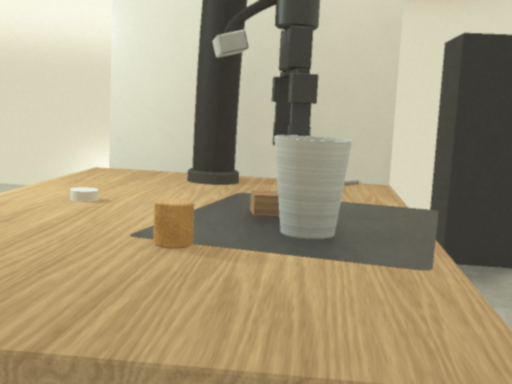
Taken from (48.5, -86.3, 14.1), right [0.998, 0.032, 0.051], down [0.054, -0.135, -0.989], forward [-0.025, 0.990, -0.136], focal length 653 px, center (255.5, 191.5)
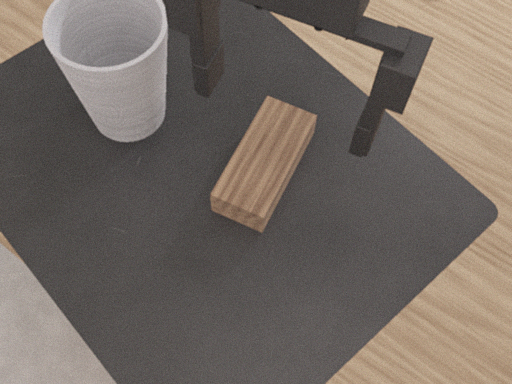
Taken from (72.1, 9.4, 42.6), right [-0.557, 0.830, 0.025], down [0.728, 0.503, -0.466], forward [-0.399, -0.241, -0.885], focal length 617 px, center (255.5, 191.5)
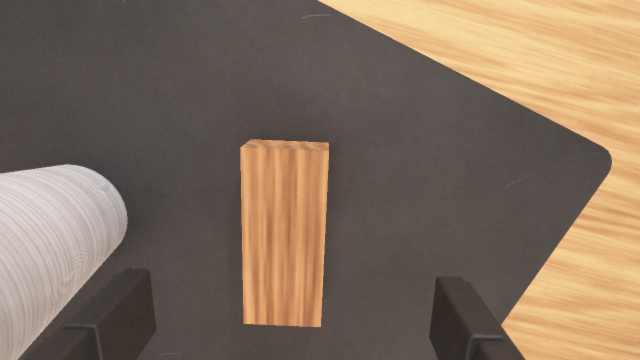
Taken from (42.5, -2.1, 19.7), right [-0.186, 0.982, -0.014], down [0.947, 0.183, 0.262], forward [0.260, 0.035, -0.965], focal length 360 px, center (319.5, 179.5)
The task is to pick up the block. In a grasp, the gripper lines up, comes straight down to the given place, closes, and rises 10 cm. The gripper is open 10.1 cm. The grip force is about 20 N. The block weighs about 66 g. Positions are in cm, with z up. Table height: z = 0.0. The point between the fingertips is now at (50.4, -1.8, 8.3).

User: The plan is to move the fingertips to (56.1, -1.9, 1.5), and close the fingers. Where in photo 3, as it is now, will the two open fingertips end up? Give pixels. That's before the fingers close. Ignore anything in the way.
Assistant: (198, 316) and (370, 320)

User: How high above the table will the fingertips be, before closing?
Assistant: 1.5 cm

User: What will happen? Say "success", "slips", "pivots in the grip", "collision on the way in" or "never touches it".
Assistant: success

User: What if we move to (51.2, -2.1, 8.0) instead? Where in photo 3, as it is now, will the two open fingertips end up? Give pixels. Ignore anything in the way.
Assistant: (148, 312) and (416, 319)

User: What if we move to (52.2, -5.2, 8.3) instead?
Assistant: (58, 326) and (329, 333)
